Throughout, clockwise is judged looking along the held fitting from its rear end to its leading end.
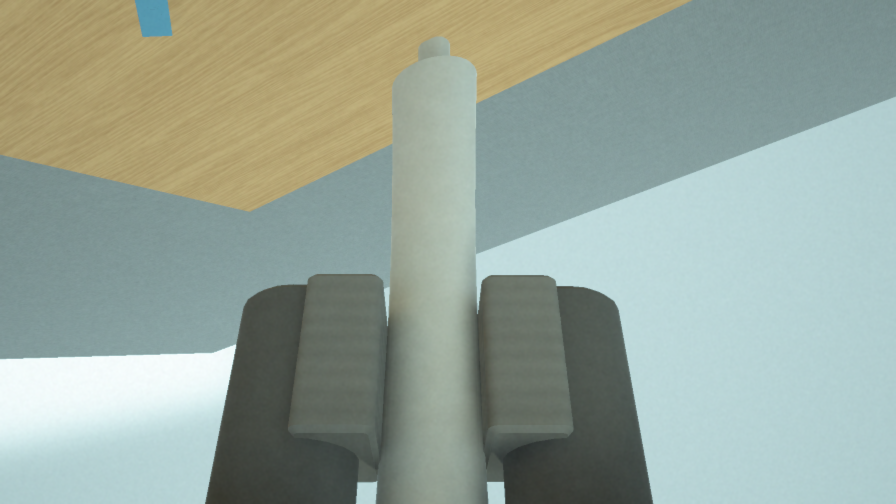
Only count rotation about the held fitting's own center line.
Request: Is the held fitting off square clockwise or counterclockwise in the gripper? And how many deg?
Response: Counterclockwise, 31.8°
